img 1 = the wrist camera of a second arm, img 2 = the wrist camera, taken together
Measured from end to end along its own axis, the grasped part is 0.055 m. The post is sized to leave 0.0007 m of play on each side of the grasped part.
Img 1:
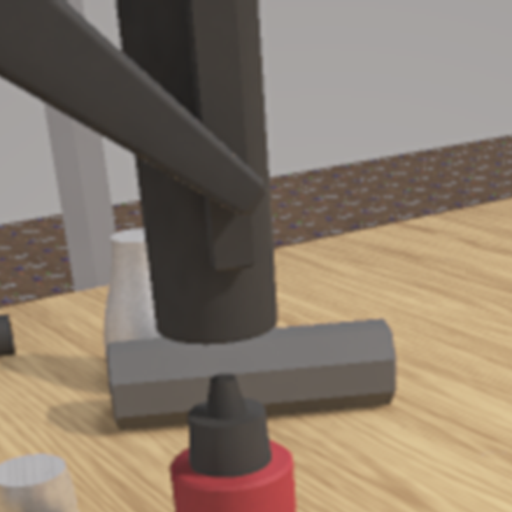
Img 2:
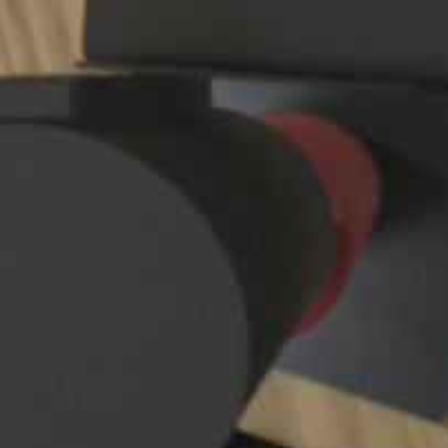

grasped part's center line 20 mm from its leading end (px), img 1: (204, 188)

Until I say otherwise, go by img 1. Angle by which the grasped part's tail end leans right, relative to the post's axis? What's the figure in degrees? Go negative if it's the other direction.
0
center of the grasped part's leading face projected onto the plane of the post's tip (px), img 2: (214, 214)
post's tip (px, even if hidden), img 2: (201, 255)
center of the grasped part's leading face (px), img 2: (197, 224)
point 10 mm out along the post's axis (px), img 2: (184, 268)
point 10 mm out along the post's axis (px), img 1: (216, 317)
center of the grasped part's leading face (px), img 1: (217, 325)
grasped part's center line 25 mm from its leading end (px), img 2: (139, 258)
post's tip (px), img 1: (222, 377)

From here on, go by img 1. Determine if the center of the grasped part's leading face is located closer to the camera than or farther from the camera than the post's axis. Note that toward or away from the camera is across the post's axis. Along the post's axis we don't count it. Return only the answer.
closer

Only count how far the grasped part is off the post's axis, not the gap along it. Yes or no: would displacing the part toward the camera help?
No
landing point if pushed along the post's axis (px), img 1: (223, 386)

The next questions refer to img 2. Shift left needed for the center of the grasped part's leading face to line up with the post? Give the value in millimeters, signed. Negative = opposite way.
+1.0

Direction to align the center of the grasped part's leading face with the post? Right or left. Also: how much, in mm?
1.0 mm left
